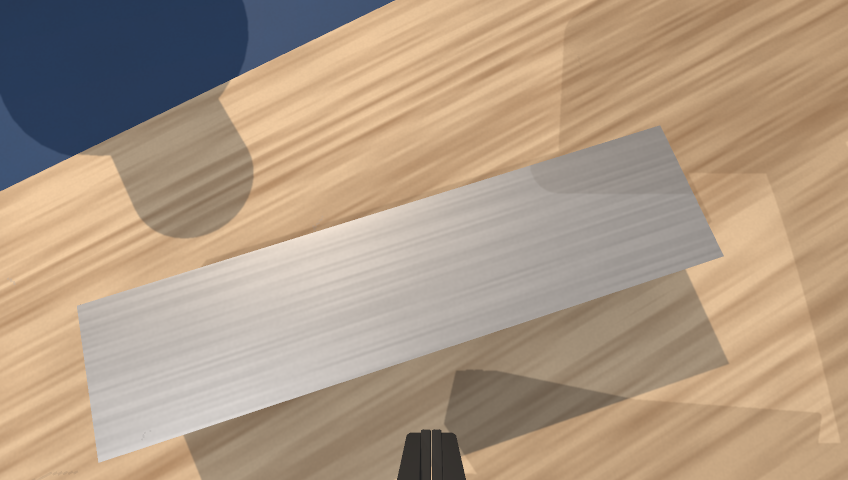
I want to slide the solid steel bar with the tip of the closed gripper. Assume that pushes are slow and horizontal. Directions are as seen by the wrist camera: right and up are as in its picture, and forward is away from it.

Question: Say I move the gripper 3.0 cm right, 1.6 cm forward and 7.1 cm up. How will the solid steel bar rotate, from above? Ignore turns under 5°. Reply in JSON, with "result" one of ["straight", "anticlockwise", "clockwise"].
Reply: {"result": "anticlockwise"}

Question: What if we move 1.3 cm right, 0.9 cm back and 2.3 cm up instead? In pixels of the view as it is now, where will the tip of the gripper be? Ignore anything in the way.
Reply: (507, 343)
